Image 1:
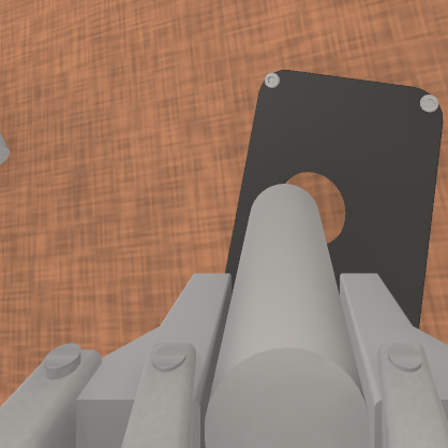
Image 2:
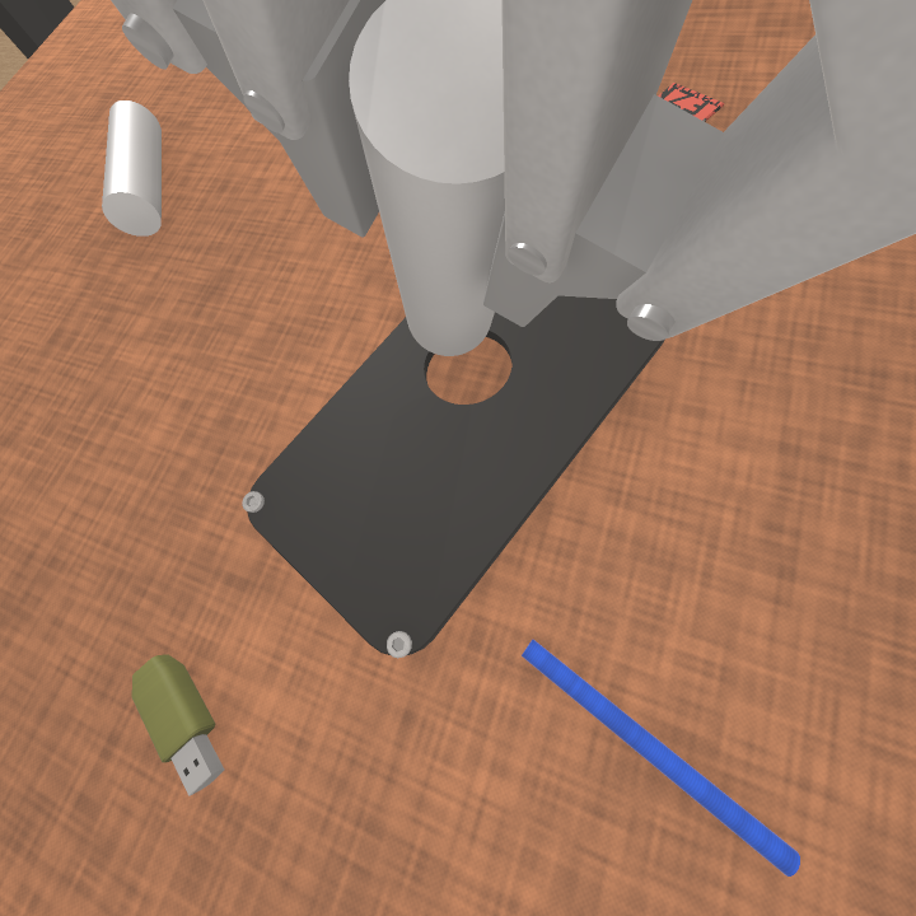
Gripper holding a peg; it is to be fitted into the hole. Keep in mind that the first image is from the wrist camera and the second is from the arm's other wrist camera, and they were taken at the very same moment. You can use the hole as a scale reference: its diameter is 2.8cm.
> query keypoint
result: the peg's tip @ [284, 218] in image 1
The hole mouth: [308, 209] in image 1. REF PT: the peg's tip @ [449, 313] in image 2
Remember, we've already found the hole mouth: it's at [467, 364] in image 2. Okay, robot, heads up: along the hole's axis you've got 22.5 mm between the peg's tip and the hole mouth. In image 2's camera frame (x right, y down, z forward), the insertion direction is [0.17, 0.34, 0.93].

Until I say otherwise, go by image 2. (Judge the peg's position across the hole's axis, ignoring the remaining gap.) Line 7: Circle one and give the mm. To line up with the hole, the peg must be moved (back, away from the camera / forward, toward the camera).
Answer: Forward, toward the camera, 2.4 mm

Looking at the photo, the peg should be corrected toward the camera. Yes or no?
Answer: Yes

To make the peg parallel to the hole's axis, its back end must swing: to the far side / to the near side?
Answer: Far side

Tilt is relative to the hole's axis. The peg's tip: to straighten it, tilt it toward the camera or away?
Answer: Toward, by 20°.

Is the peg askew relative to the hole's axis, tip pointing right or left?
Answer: Left

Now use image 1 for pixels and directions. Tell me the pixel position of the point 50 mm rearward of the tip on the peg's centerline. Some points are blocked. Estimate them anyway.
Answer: [285, 325]

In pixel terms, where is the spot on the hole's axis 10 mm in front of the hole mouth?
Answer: [302, 214]

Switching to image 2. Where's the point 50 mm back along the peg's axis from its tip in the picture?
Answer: [452, 198]

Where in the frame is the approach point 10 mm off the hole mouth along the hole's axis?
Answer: [462, 346]

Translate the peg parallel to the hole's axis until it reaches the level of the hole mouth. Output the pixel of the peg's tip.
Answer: [461, 359]

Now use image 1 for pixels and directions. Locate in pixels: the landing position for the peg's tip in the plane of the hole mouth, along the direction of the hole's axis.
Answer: [302, 207]
